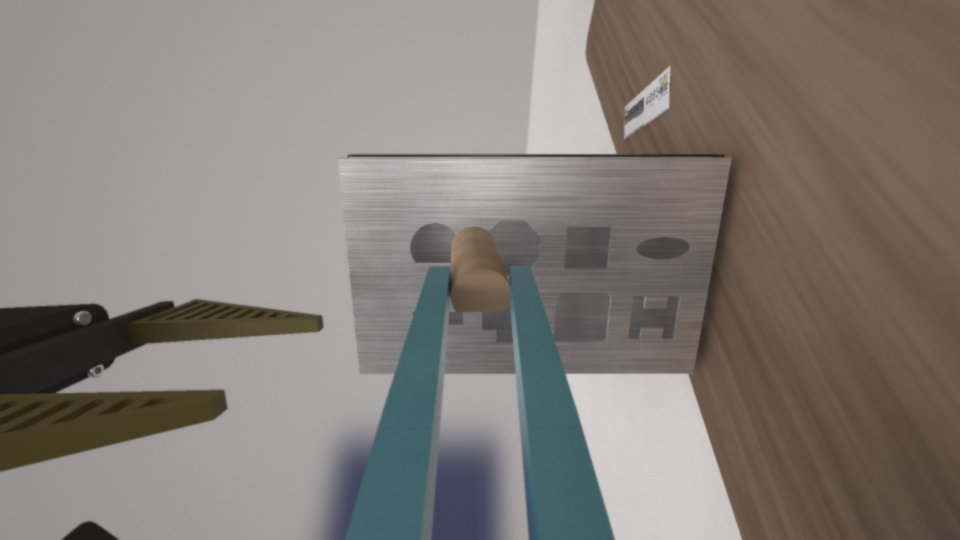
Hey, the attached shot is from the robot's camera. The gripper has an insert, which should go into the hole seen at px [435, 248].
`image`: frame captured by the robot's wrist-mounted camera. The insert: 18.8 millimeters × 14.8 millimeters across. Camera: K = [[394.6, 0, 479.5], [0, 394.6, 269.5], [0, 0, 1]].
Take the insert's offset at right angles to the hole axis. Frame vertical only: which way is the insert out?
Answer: Toward the top
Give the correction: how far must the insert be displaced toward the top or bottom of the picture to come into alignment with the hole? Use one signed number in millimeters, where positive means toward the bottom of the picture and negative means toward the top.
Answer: +1 mm
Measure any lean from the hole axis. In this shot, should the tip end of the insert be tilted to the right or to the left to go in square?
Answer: It should be tilted to the right.
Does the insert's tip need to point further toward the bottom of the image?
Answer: Yes
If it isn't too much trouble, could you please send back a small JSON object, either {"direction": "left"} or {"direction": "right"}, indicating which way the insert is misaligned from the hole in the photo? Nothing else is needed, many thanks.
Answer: {"direction": "right"}
